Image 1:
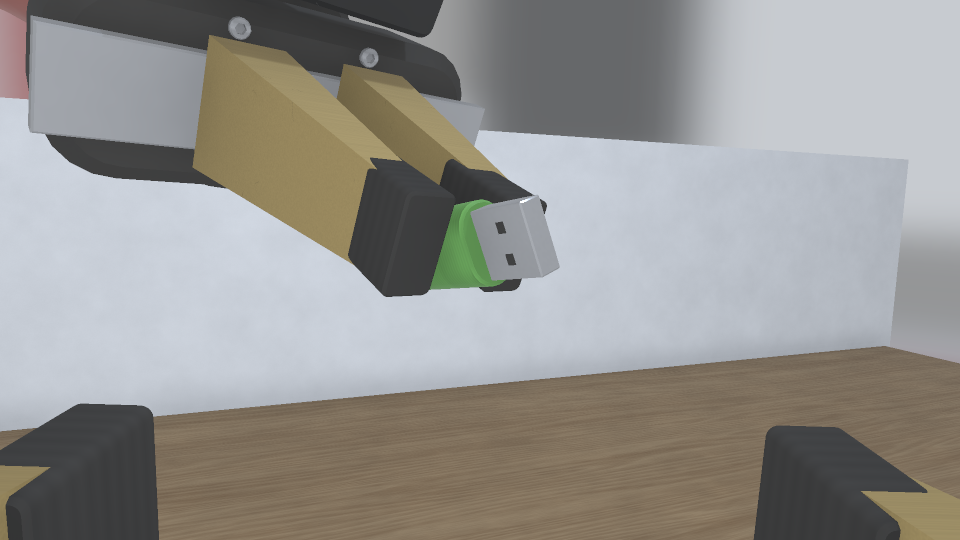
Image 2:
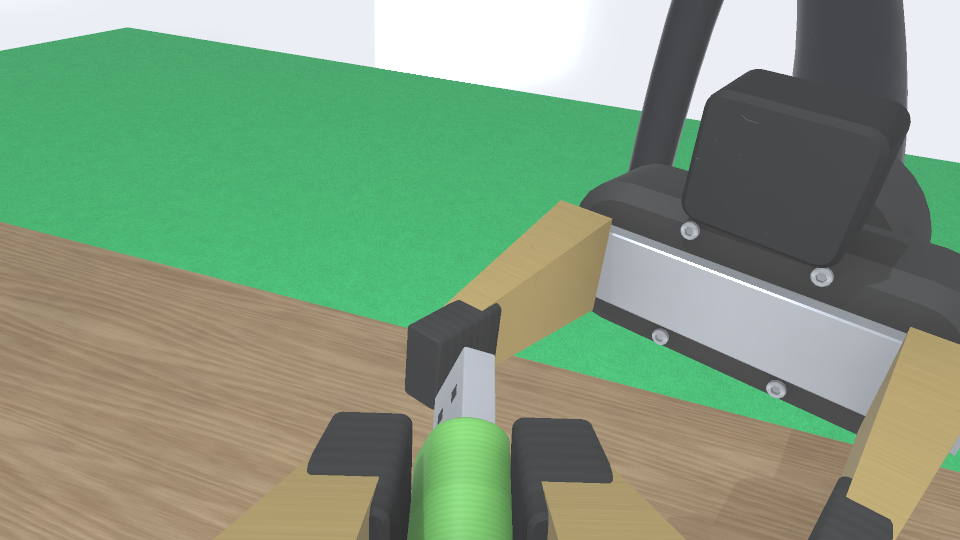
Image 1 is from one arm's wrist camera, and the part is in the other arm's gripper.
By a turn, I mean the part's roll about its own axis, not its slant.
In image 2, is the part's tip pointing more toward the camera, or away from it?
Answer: Away

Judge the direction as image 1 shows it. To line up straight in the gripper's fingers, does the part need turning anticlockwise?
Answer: No
